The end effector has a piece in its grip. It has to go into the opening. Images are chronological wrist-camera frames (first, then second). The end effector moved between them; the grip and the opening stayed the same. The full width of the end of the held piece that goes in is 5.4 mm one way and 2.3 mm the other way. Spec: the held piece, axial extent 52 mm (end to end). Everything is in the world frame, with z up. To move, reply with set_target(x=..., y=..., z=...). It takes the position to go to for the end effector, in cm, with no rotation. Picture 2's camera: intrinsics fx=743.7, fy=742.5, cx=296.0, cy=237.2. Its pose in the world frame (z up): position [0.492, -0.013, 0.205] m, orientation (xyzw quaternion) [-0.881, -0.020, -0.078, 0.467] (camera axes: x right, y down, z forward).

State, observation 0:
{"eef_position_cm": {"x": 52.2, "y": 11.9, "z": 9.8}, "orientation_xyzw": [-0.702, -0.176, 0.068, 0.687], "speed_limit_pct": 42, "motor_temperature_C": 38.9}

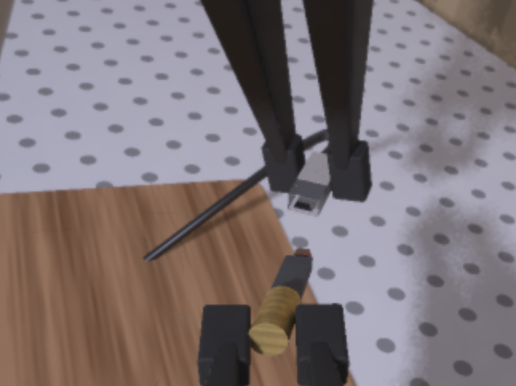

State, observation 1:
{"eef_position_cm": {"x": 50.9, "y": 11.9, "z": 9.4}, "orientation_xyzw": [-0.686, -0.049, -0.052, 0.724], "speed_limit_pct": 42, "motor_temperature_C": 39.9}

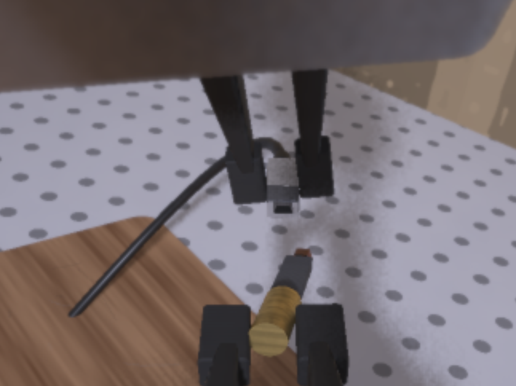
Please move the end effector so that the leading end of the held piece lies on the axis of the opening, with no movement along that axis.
set_target(x=50.3, y=11.9, z=9.7)

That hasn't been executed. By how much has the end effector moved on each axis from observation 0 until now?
{"x": -1.3, "y": 0.0, "z": -0.4}

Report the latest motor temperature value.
39.9 C
